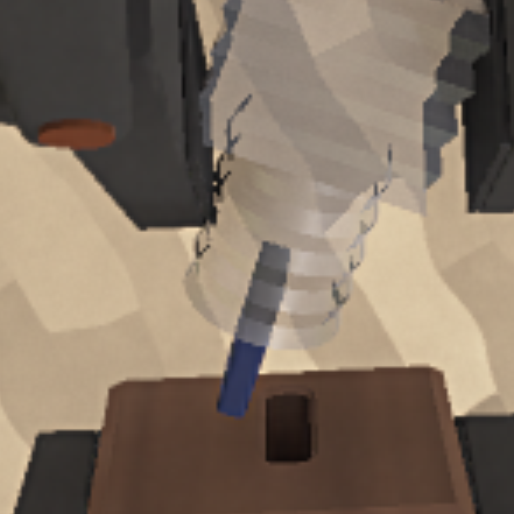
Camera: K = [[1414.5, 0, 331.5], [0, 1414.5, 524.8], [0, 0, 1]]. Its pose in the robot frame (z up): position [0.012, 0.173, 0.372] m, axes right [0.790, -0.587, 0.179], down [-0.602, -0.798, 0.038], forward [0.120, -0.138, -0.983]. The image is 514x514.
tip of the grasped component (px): [235, 387]
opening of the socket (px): [287, 422]
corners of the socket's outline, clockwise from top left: [264, 389], [308, 387], [312, 458], [264, 460]
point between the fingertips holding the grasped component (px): [338, 142]
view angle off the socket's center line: 59°
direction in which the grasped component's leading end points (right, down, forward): [-0.30, 0.79, 0.54]
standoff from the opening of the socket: 4.2 mm
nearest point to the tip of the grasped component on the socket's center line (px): [285, 384]
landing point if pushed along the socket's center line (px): [238, 425]
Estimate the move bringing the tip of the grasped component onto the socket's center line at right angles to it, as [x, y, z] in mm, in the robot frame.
[3.9, -2.6, 0.7]
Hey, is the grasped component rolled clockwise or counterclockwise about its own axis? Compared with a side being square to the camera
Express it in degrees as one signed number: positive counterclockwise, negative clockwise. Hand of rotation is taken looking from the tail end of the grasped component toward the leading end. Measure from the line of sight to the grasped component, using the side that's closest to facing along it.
3
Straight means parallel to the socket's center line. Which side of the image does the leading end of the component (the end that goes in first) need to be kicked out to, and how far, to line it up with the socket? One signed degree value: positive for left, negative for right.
-19°
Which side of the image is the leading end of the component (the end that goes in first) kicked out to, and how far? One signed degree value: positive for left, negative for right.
19°
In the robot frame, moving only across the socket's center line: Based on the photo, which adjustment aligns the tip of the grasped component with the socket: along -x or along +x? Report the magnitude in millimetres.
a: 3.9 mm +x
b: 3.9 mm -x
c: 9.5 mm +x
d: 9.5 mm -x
a
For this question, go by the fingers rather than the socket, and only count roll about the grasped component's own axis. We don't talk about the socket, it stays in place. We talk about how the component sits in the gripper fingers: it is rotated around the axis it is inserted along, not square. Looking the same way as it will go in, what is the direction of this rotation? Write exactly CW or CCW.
CW
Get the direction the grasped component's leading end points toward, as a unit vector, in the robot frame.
[-0.65, -0.53, -0.55]
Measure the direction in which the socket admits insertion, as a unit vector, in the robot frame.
[-0.40, -0.75, -0.53]
